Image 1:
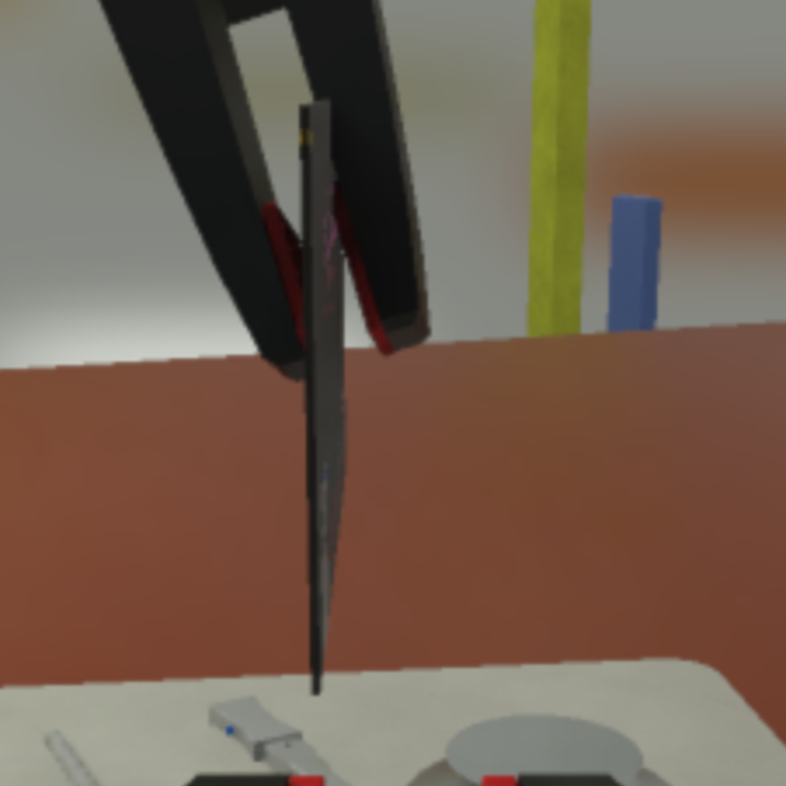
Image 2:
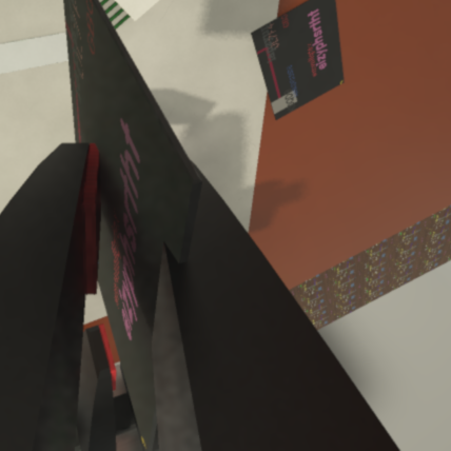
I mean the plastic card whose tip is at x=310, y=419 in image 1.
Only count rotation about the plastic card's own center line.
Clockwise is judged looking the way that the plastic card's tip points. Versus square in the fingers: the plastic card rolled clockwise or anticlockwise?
anticlockwise

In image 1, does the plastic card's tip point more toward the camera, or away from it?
toward

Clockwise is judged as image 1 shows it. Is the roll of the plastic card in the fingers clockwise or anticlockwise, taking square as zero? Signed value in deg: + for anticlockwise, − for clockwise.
-17
